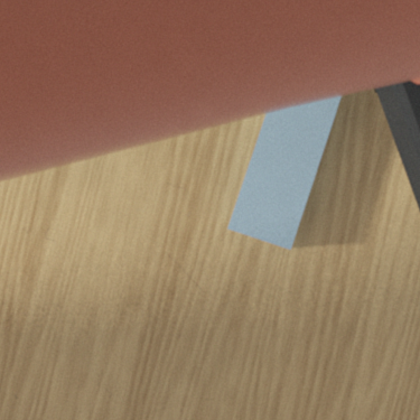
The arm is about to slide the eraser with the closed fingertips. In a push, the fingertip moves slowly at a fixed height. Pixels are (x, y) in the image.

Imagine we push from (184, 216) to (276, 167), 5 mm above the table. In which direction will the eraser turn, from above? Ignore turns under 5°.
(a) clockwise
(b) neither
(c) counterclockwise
c
